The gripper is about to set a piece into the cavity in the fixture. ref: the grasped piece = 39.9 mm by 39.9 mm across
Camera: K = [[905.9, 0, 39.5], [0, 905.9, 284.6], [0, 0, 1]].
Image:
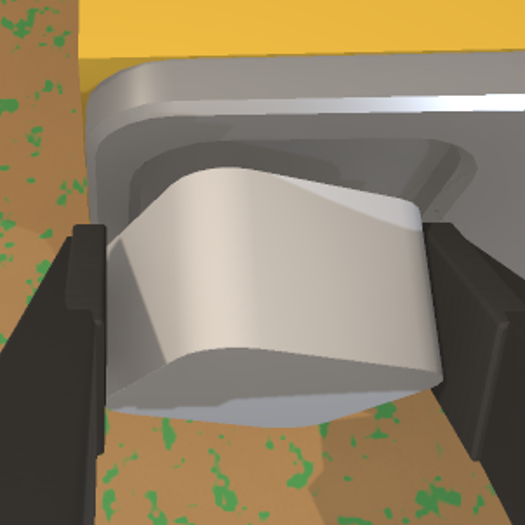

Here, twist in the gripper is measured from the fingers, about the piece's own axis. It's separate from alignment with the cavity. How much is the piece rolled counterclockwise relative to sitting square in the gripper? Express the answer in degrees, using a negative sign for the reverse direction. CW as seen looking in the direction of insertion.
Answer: -23.2

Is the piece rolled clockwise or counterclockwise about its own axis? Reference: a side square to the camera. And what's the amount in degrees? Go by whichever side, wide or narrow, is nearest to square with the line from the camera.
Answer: 32.5° clockwise

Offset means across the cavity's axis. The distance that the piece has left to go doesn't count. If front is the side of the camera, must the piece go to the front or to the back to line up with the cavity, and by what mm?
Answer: To the back, 5.9 mm.

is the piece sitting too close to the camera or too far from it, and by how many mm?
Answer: too close to the camera, 5.9 mm

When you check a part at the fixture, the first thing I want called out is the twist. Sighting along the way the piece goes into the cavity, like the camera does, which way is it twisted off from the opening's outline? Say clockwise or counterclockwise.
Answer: clockwise
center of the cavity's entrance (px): (284, 217)
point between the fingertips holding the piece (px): (255, 282)
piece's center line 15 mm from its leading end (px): (257, 328)
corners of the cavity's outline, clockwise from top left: (144, 148), (486, 143), (390, 269), (137, 269)
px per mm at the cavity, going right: 6.3
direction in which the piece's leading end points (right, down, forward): [0.02, -0.93, 0.36]
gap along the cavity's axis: 5.9 mm
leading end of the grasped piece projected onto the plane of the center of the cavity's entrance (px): (249, 204)
